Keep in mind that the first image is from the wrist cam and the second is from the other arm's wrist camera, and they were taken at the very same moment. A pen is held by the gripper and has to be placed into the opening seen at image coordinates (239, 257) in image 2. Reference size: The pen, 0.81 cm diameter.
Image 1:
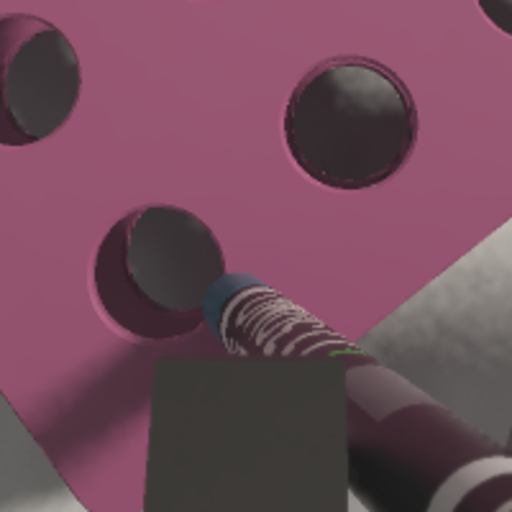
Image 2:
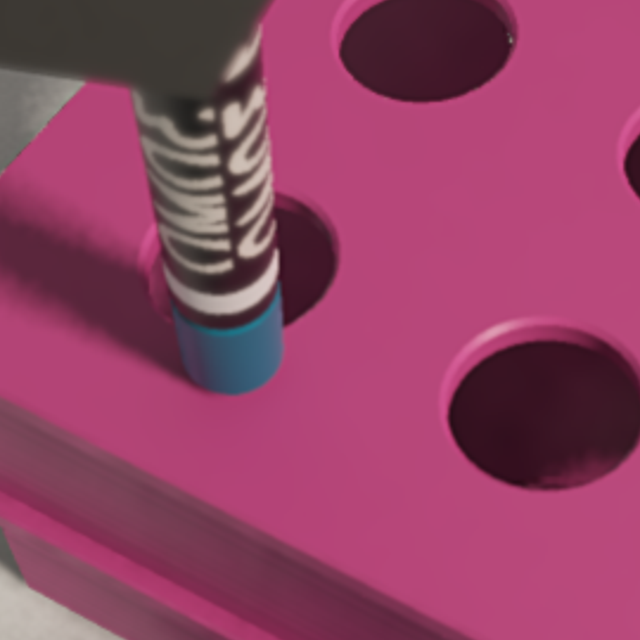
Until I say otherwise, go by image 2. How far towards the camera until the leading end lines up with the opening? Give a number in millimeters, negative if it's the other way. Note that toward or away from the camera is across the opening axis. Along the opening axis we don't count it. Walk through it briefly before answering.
Leading end at (233, 353), opening at (239, 257)
Gap along the axis ≈ 0.9 mm
Pushed straight in, it lands at (234, 359)
Its miss has a component of 98.5 px closer to the camera
Scale that way ≈ 9.77 px/mm
Offset = 98.5 / 9.77 = 10.1 mm
=> -10.1
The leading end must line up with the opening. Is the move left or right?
Right
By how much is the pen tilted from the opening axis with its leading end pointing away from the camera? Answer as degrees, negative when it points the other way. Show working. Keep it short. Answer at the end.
If it were straight, the pen would be seen about 36° from end-on
It's seen about 23° from end-on
Its tail end leans 36 - 23 = 13° closer to the camera, so its leading end points farther from the camera
=> +13
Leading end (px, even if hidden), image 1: (236, 306)
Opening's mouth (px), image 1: (156, 274)
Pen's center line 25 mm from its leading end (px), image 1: (272, 338)
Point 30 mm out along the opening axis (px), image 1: (111, 310)
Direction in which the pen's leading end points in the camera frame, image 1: [-0.20, 0.12, 0.97]
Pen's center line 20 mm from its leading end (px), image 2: (218, 242)
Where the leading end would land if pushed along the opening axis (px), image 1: (236, 305)
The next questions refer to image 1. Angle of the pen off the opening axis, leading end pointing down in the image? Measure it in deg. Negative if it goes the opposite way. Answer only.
0
